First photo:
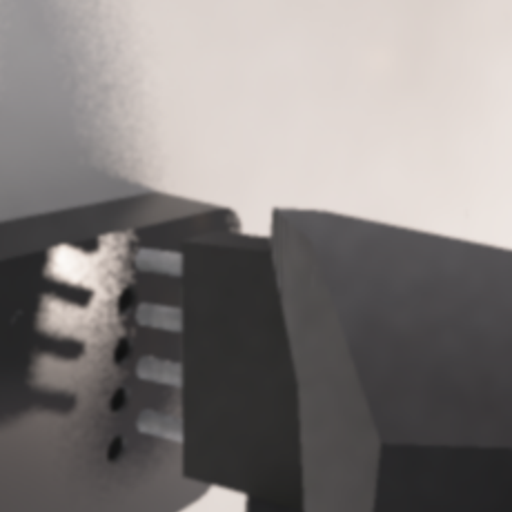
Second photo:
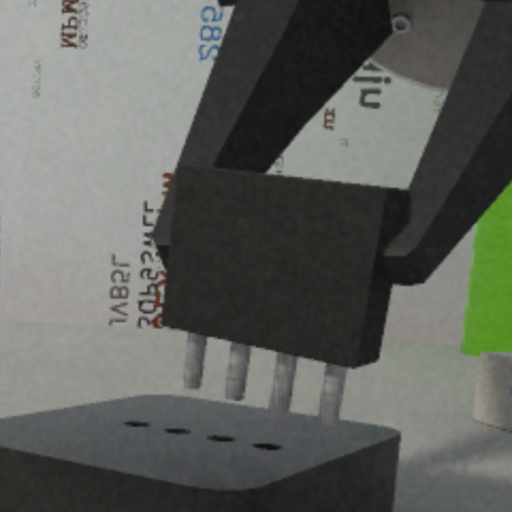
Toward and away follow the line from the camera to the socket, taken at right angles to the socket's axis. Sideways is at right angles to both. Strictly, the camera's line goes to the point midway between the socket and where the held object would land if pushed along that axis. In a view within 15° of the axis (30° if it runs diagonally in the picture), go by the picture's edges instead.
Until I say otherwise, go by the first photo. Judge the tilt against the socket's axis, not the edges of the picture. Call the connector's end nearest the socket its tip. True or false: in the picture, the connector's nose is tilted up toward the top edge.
False
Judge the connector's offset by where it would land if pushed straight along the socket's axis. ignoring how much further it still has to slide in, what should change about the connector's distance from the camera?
make it farther
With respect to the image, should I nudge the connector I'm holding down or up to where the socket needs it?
down
